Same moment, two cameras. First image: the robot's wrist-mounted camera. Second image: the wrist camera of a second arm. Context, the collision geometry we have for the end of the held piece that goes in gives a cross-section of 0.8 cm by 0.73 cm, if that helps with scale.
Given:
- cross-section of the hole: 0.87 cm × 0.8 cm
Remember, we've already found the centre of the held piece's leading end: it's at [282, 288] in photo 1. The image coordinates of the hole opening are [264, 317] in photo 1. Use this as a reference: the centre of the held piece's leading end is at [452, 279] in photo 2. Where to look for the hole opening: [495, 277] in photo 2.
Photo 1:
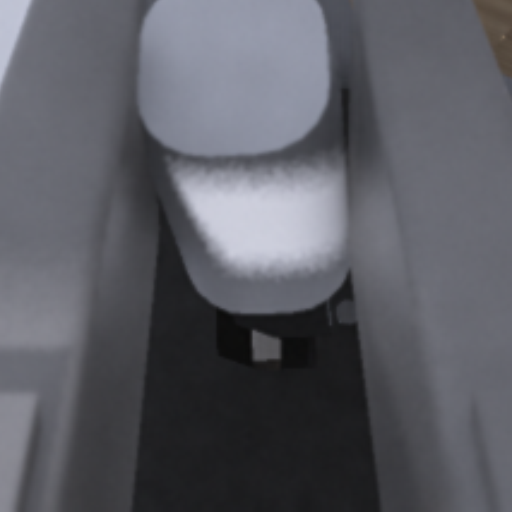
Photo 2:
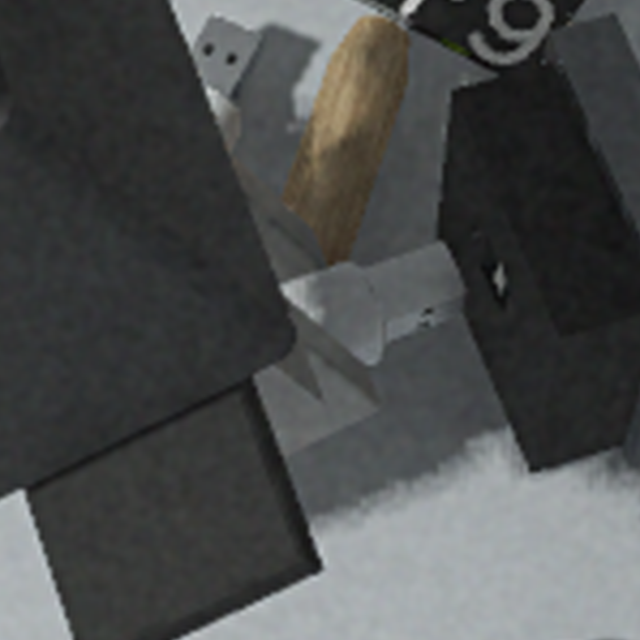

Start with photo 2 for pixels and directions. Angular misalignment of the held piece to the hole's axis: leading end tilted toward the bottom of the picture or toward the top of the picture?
Up
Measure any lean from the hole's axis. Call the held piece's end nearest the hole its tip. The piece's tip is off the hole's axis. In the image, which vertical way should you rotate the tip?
Down
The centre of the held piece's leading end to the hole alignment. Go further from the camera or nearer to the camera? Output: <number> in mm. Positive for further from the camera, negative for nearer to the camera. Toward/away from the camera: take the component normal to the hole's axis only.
-0.6
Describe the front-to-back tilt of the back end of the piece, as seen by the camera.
Leaning toward the camera
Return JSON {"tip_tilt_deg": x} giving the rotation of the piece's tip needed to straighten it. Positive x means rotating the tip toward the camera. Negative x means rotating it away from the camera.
{"tip_tilt_deg": 7}
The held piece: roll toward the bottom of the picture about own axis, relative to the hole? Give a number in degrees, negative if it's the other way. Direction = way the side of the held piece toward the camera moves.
+2
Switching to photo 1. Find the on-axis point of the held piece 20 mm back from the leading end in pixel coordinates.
[257, 175]
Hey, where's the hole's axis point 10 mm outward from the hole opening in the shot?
[265, 259]
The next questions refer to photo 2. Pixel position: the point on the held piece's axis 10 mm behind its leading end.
[380, 305]
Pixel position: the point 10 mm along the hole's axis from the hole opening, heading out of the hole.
[420, 299]
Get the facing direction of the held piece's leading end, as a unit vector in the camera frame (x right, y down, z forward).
[0.89, -0.35, 0.30]
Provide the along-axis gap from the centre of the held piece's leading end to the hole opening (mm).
5.2 mm
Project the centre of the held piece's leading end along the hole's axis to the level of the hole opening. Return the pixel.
[491, 268]
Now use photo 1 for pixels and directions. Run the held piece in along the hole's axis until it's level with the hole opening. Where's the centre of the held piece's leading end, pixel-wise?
[281, 316]
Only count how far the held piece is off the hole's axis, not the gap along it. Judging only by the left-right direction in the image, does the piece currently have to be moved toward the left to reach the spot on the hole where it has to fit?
Yes
